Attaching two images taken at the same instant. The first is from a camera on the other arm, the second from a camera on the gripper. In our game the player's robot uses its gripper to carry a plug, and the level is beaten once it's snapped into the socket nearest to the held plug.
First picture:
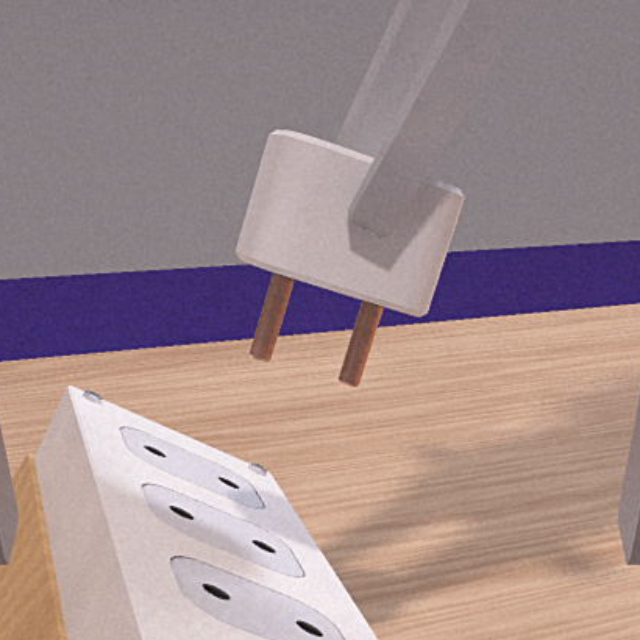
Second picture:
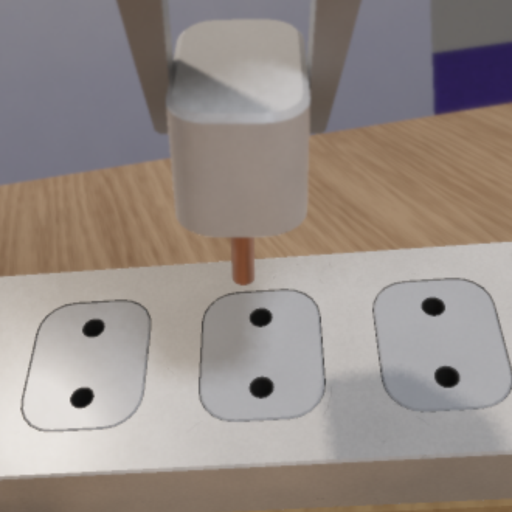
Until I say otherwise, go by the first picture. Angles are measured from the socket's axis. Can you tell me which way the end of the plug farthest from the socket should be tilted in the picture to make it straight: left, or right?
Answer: Right

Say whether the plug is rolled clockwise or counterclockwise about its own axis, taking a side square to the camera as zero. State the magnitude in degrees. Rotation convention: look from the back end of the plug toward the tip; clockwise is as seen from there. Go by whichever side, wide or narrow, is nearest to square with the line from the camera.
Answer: Counterclockwise, 17°

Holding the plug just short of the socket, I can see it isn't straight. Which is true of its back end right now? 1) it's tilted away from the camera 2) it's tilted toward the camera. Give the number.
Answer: 1

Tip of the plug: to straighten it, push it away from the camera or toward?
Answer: Away

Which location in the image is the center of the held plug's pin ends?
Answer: (303, 372)

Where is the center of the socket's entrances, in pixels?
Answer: (223, 529)

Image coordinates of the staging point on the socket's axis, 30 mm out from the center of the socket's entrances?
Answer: (290, 399)

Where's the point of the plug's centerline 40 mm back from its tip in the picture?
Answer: (365, 170)

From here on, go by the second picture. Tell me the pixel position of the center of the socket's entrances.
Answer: (261, 351)

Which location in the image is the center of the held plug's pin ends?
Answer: (244, 247)

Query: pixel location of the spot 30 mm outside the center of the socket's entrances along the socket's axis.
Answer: (247, 267)

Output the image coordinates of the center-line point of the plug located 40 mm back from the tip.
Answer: (239, 71)

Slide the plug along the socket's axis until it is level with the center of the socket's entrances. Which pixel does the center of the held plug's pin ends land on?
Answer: (261, 351)

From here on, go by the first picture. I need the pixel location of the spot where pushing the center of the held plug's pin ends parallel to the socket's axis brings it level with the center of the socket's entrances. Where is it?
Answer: (223, 529)

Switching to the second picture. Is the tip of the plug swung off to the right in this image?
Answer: No.
